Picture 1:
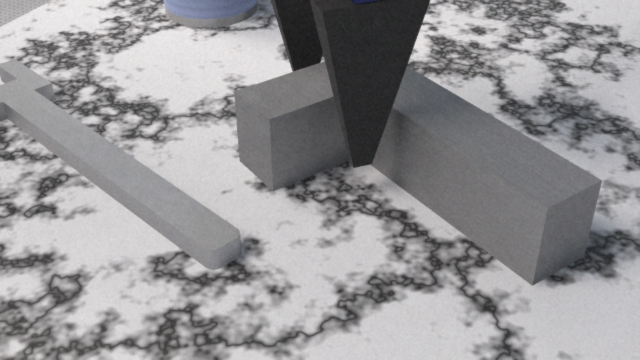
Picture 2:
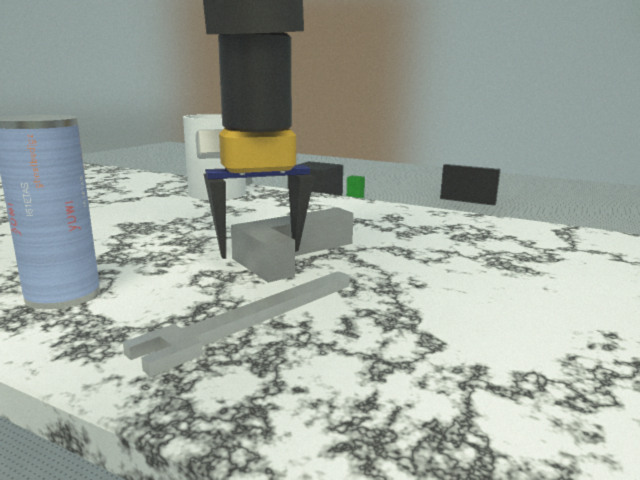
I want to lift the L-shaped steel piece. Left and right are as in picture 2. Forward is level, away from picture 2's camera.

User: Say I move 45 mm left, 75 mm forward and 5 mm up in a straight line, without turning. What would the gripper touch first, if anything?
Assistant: The L-shaped steel piece
